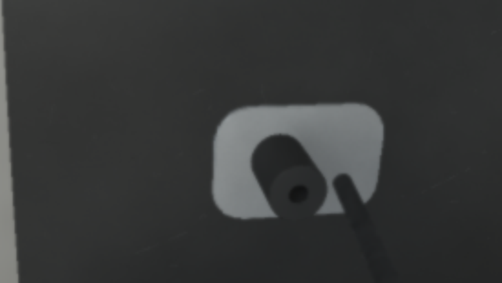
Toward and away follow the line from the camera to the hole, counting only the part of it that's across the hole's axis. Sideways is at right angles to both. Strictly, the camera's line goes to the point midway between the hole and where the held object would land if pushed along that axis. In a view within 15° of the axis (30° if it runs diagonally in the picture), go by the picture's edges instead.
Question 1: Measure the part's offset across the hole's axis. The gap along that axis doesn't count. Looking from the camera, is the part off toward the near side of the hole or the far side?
Near side

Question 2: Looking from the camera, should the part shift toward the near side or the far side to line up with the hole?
Far side

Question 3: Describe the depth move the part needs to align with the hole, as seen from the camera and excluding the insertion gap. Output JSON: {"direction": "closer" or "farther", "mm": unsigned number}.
{"direction": "farther", "mm": 7.2}

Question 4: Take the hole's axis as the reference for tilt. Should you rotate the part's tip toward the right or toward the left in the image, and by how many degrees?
Toward the left, 5°

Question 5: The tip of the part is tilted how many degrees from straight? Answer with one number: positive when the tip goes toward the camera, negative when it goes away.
-4°

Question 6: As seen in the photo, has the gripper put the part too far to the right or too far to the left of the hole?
It has put it too far to the right.
